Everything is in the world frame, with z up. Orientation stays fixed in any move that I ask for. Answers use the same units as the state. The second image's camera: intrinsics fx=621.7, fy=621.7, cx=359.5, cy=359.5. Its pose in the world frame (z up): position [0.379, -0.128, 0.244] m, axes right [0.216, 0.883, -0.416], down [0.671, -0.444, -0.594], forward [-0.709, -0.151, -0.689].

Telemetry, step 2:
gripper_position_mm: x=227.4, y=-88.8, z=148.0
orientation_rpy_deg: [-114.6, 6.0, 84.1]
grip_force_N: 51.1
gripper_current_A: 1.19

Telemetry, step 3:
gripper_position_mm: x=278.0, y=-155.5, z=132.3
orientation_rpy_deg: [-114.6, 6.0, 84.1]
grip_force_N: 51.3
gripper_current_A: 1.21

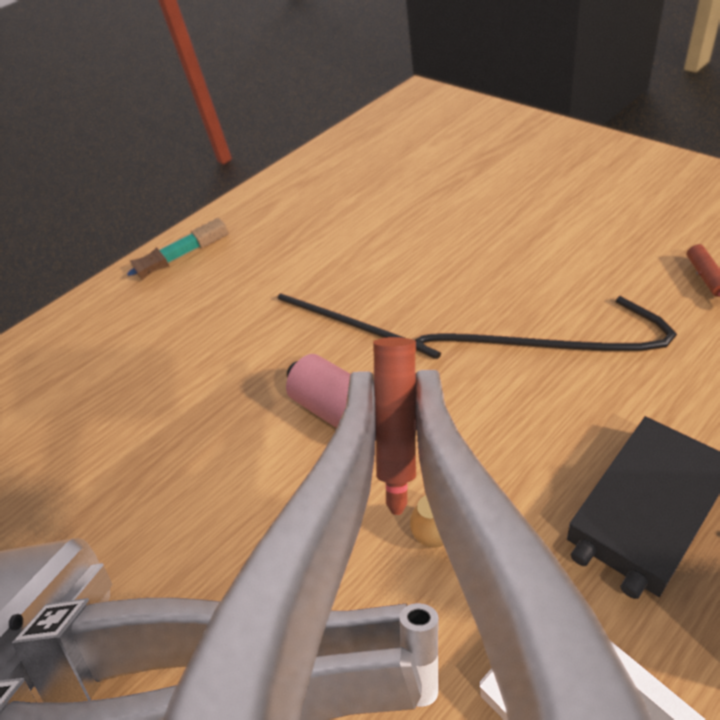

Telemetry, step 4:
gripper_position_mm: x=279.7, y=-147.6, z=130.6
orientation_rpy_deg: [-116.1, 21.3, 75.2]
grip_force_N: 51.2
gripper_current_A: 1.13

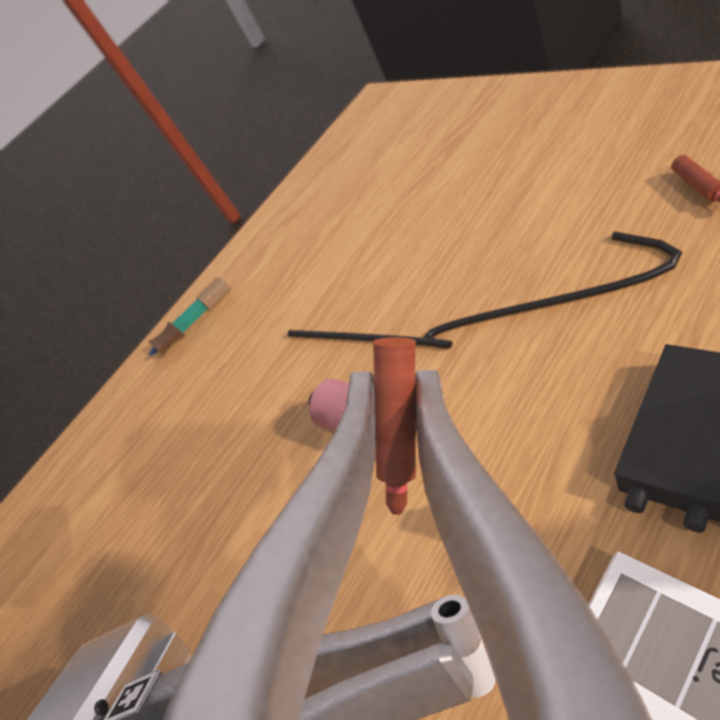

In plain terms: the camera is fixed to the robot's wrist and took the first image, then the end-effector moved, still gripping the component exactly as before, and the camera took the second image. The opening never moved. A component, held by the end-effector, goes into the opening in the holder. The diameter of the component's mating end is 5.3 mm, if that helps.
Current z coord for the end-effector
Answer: 130.6 mm
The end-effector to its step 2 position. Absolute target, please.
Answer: x=227.4, y=-88.8, z=148.0
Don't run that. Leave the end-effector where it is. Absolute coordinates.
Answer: x=279.7, y=-147.6, z=130.6
